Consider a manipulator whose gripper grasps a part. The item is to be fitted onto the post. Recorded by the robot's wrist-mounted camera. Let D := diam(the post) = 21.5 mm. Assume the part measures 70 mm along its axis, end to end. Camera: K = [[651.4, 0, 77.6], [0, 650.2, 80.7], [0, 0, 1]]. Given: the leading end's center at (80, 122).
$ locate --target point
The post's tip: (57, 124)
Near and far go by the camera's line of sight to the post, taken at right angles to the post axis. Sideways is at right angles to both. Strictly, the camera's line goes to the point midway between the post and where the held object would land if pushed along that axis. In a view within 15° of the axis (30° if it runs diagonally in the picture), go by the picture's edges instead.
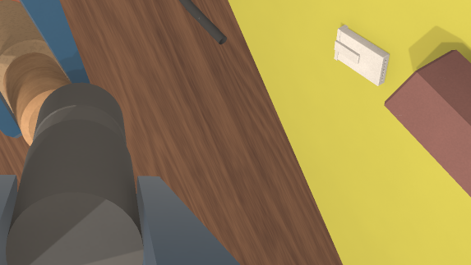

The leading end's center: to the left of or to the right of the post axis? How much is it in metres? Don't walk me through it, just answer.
right, 0.0063 m
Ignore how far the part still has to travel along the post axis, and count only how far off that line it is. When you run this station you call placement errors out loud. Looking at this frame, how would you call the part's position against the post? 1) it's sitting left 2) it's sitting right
2
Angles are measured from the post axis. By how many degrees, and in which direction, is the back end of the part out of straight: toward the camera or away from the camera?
9°, toward the camera
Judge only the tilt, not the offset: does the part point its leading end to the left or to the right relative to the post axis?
right
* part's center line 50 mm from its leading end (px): (76, 204)
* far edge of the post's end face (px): (70, 146)
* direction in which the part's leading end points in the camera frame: [0.02, -0.31, 0.95]
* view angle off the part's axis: 22 degrees
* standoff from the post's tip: 0.0035 m
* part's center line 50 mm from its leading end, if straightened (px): (134, 208)
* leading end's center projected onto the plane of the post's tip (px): (77, 118)
